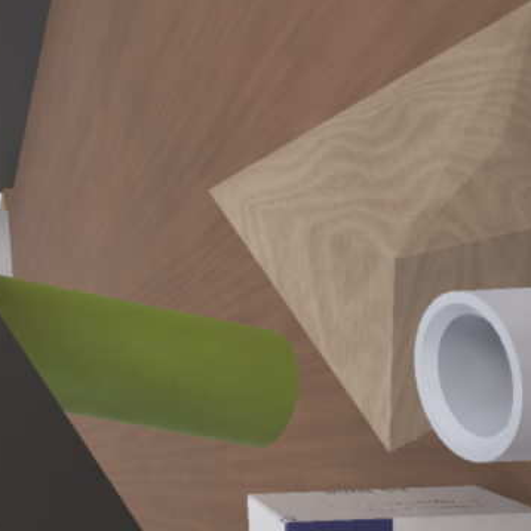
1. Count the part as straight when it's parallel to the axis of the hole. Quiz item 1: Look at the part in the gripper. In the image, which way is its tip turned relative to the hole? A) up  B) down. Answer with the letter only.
B
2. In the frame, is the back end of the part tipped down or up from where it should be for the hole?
up
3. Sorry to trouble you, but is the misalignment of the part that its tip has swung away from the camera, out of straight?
Yes
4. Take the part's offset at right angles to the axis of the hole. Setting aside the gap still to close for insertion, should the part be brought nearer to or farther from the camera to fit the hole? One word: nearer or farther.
nearer
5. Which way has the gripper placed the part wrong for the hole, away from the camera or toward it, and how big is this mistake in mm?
Away from the camera, 1.5 mm.
